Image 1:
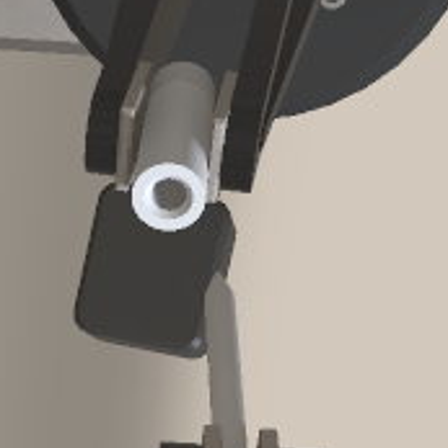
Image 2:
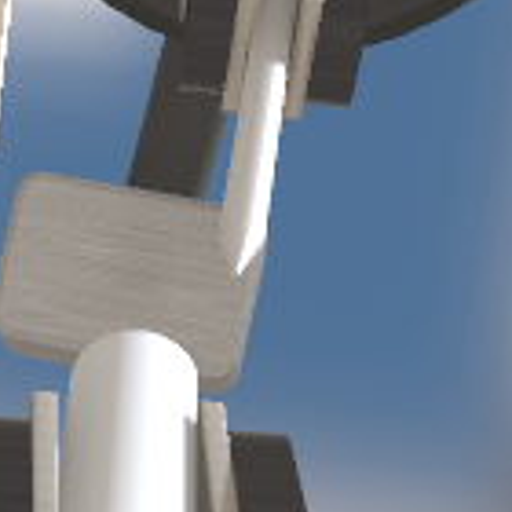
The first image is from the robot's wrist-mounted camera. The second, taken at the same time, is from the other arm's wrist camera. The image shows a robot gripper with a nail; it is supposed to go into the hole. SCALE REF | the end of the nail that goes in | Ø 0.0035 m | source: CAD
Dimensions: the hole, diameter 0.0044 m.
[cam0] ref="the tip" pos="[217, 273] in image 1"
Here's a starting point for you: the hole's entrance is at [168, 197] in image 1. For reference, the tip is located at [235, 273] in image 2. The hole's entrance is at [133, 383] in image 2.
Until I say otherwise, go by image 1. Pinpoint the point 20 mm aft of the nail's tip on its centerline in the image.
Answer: [224, 375]
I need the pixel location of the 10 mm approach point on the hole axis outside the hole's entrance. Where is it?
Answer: [163, 238]
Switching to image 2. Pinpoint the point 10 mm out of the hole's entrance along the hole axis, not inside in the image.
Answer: [138, 310]
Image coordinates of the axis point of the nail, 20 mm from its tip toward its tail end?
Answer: [255, 143]
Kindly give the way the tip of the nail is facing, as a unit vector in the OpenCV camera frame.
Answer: [-0.24, 0.62, -0.75]
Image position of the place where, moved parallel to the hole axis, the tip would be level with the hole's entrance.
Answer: [236, 351]
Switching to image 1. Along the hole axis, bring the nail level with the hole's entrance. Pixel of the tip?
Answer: [220, 228]
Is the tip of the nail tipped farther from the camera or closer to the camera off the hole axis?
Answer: Closer
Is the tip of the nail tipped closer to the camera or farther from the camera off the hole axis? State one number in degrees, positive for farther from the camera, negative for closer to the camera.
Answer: -2
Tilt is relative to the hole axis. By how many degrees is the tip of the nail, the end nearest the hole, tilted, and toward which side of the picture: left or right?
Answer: 4° to the left
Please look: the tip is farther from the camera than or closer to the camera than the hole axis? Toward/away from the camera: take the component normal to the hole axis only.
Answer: Farther
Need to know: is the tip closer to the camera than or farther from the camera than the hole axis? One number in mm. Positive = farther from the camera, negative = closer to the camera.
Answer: 3.6
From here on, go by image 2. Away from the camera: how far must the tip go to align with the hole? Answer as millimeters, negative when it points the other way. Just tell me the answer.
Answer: 2.9
